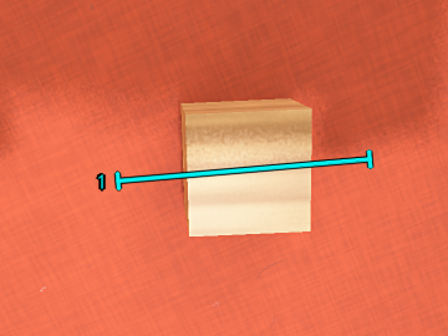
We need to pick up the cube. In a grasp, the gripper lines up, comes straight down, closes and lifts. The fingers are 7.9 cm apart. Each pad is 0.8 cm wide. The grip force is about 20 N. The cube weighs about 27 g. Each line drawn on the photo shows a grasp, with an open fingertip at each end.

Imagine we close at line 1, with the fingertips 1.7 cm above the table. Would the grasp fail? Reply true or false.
false
